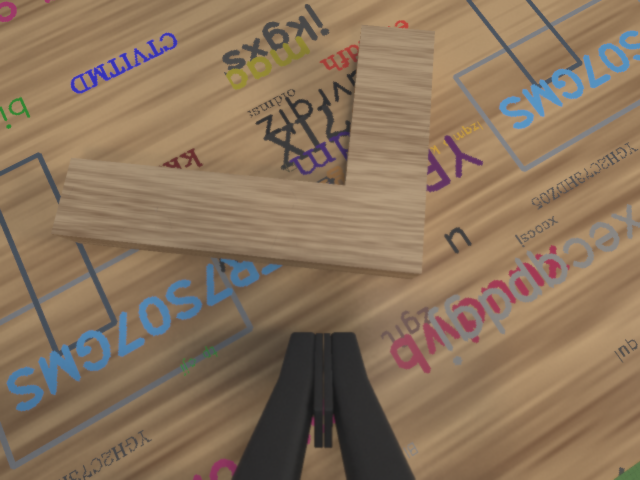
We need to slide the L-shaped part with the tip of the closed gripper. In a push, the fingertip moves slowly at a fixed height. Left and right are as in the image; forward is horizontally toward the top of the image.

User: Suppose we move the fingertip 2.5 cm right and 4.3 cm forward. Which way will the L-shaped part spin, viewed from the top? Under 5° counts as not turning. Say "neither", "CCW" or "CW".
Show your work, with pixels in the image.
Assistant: The push goes from (323, 349) to (391, 227).
In the image, it goes mostly up.
The center of mass is at (295, 182).
The push's line passes right of the center of mass.
Pushing up, right of the center of mass, turns it counterclockwise.
Answer: CCW
